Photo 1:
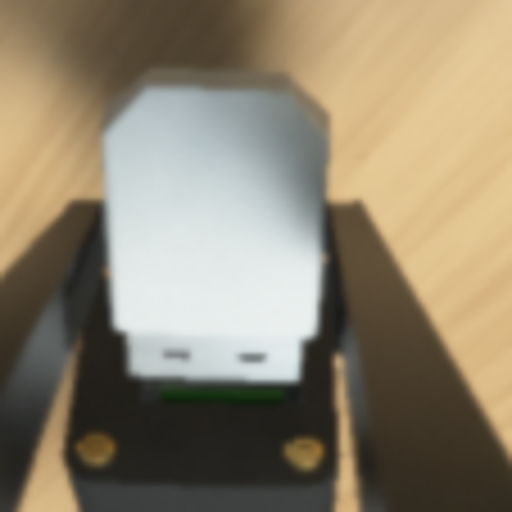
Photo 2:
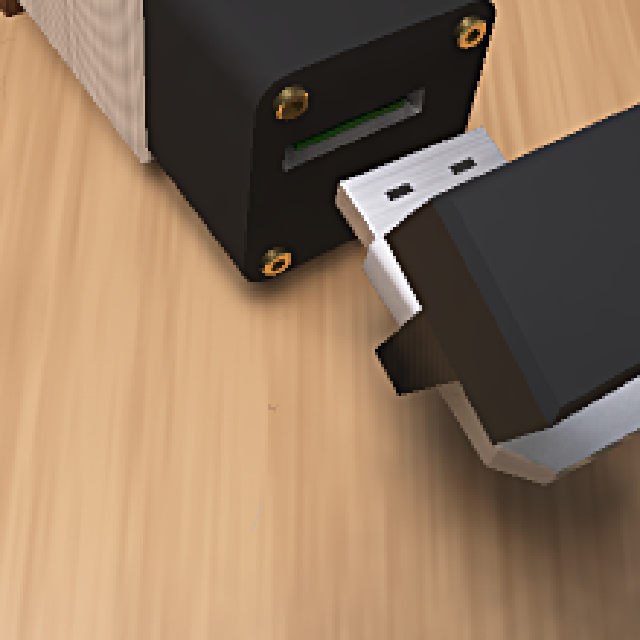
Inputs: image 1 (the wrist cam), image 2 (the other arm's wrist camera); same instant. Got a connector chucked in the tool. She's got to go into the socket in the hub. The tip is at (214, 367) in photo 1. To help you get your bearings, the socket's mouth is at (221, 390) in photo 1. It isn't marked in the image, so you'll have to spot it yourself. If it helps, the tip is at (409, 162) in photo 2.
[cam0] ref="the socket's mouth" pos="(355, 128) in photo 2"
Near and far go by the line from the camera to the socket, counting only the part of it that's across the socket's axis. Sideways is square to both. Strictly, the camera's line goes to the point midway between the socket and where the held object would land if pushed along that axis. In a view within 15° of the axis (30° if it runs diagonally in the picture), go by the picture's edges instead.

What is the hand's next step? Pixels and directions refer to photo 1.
Swing the connector's back end 3° left and 8° toward the camera, pivoting on its tip. Shift the connector 1 mm right and 4 mm away from the camera. Then slide it straight in.
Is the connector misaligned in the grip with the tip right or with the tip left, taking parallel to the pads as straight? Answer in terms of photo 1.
Left
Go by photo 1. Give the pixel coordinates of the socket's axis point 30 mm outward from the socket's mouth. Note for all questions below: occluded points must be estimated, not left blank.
(213, 265)
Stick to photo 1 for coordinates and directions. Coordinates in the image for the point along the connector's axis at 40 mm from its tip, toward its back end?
(216, 143)
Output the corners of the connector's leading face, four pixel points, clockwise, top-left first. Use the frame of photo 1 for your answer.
(133, 351), (298, 358), (298, 381), (129, 375)
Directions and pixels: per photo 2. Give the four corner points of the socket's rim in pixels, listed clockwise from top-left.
(285, 146), (425, 87), (420, 112), (283, 171)
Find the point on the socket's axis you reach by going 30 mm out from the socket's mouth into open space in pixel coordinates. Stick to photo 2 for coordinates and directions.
(477, 270)
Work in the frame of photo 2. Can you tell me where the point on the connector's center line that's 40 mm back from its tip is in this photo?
(564, 395)
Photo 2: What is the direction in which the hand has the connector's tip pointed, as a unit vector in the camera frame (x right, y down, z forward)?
[-0.47, -0.84, 0.28]
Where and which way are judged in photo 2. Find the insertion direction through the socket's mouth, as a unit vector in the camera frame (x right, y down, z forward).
[-0.51, -0.76, 0.40]
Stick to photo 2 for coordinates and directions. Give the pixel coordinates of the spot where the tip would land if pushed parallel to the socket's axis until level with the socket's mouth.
(361, 107)
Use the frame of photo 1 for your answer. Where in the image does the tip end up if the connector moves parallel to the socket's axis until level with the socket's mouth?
(217, 412)
